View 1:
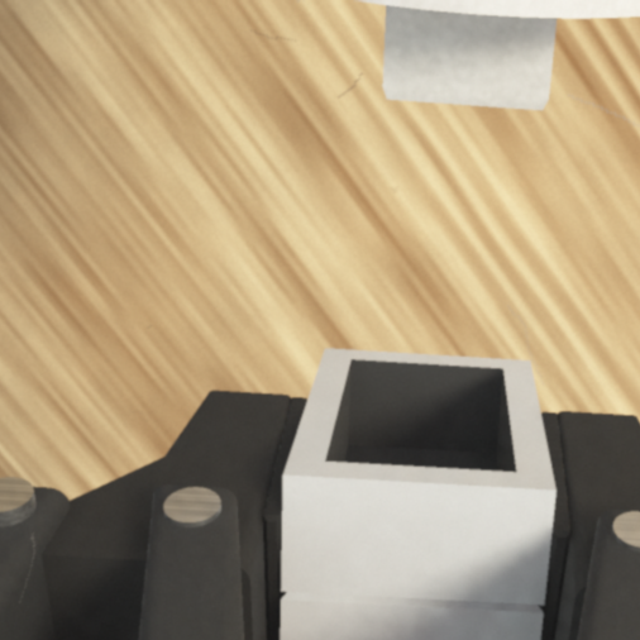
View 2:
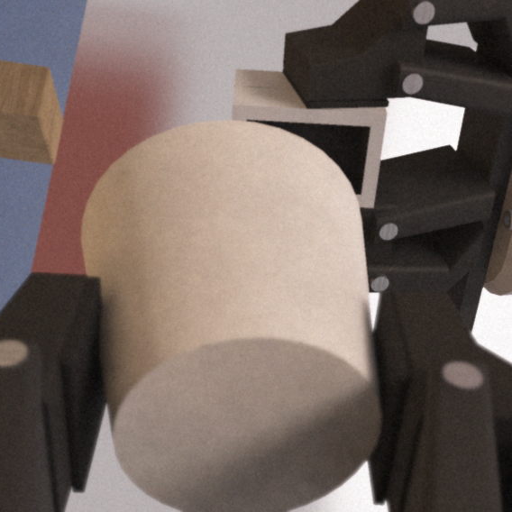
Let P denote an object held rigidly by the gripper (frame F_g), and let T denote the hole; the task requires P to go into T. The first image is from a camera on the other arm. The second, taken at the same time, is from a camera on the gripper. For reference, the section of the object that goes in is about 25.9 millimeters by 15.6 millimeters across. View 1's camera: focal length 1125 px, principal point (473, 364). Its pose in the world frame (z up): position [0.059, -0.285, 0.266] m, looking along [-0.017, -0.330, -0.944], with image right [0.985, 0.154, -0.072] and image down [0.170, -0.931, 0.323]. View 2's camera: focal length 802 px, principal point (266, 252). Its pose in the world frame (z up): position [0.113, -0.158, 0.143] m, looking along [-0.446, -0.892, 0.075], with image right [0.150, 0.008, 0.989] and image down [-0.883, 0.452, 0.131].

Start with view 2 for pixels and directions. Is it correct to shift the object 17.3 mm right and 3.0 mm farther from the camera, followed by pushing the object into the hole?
Not yet. Swing the object's rear end 6.5 deg left, pivoting on its leading end. Then make that move, and guide it straight in.
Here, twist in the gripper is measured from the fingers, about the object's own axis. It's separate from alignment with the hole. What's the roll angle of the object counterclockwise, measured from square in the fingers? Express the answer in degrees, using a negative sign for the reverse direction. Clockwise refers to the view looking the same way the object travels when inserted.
0.0
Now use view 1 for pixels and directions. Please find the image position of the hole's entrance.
(424, 409)
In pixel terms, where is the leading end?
(464, 77)
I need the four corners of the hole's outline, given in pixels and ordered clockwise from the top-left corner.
(351, 359), (503, 368), (516, 472), (325, 461)
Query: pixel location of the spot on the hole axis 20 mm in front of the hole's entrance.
(436, 210)
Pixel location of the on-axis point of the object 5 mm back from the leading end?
(468, 28)
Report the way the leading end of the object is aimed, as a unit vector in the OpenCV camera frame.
[-0.07, 0.90, 0.44]
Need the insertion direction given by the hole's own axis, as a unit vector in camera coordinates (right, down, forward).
[-0.07, 0.94, 0.33]
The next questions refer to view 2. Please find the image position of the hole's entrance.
(305, 158)
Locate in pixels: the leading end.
(220, 212)
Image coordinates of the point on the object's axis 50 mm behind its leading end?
(243, 390)
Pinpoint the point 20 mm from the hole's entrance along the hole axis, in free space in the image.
(309, 200)
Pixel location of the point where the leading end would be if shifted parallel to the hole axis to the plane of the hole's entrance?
(227, 145)
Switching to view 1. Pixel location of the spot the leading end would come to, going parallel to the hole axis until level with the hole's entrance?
(446, 353)
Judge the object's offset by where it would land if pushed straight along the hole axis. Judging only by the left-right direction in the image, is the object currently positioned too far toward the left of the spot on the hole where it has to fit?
No
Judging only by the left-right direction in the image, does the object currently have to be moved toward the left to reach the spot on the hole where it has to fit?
Yes
